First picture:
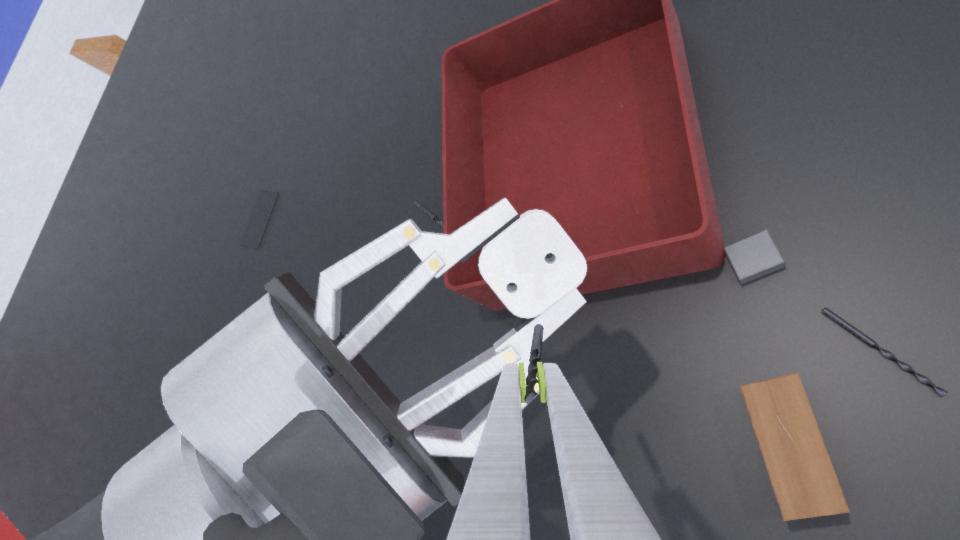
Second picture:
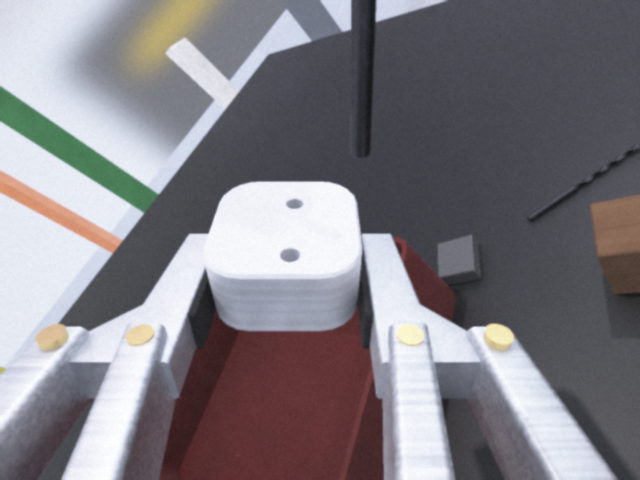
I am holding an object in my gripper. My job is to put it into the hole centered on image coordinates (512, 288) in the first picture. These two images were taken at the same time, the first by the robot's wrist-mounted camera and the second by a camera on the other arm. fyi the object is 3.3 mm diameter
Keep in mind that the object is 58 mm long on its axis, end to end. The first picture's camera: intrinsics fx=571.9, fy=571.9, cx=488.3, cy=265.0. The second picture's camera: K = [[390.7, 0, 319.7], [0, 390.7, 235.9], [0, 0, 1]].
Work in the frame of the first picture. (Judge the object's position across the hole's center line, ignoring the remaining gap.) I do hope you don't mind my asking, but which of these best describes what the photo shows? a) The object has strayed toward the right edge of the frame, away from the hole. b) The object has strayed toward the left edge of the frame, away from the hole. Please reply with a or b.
a
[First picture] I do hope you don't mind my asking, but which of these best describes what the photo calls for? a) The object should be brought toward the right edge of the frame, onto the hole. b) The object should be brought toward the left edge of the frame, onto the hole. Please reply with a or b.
b
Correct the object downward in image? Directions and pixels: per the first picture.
No
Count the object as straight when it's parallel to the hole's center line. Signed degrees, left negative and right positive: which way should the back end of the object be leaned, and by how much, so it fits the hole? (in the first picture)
+5.3°
